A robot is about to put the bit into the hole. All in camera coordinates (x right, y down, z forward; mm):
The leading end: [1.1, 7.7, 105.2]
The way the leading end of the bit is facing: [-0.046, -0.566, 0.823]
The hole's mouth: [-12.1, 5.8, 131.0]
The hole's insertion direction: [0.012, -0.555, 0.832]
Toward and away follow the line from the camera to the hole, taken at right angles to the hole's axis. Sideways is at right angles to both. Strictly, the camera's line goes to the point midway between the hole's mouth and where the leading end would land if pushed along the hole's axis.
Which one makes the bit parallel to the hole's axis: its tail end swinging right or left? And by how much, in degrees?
left, 3°
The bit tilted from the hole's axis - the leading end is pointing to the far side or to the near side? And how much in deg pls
0°
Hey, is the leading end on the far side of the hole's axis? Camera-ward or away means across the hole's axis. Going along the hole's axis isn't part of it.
no
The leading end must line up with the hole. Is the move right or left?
left
